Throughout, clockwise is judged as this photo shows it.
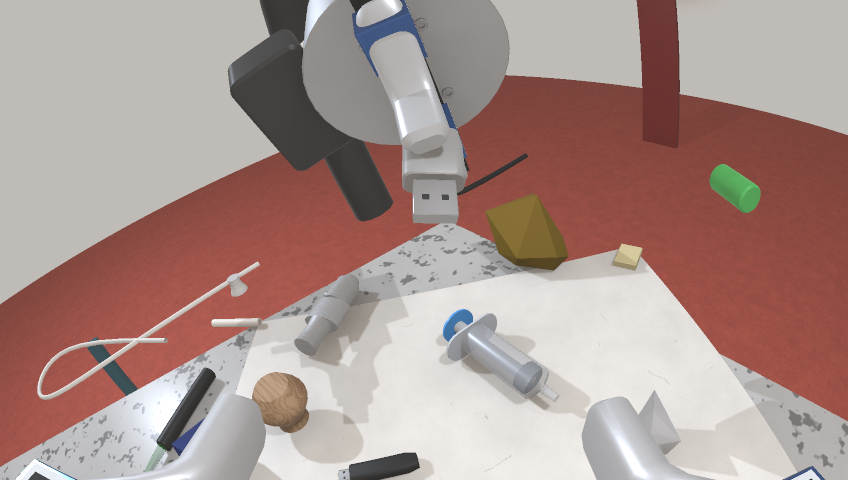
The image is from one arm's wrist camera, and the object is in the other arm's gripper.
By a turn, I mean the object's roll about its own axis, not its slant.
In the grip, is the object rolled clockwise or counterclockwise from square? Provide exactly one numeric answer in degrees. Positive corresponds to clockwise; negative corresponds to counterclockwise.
22
